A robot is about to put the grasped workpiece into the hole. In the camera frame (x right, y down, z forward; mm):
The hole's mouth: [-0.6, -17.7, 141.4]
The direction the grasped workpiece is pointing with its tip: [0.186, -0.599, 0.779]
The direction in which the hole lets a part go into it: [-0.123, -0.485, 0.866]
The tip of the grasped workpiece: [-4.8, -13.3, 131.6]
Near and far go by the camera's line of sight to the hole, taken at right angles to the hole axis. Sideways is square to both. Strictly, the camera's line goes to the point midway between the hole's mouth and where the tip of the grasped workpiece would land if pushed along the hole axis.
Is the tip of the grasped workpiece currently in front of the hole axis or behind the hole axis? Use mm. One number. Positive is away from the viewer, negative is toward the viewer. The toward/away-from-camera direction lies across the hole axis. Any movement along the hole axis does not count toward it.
-2
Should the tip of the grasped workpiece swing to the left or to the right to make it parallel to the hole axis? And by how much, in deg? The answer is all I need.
19° left
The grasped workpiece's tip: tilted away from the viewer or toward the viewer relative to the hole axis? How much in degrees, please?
4° toward
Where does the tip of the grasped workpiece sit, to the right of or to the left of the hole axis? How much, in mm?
5 mm left
